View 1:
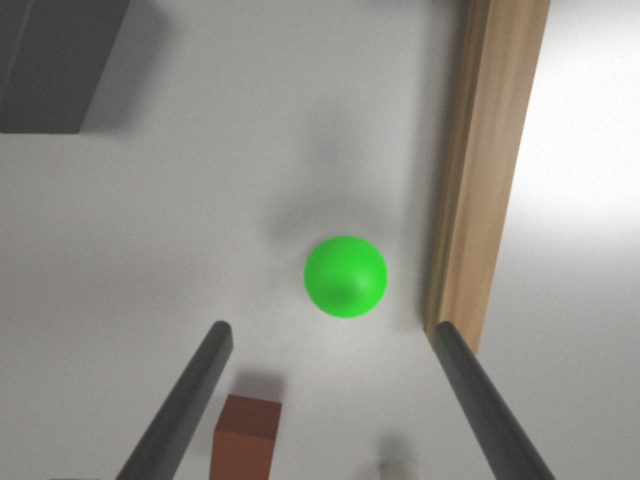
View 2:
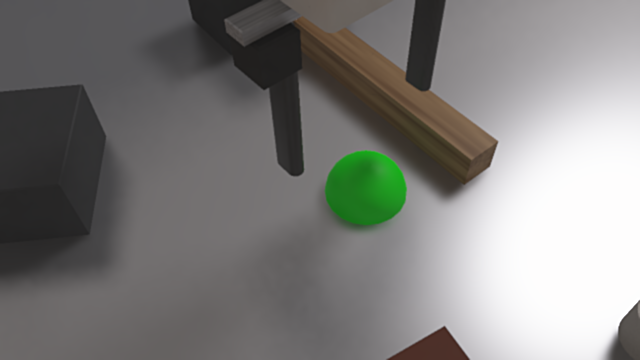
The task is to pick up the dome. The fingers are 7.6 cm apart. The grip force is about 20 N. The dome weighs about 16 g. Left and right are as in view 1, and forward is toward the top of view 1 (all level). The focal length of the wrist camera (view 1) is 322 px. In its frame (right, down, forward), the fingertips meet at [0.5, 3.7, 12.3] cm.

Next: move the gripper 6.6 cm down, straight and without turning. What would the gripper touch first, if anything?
The table
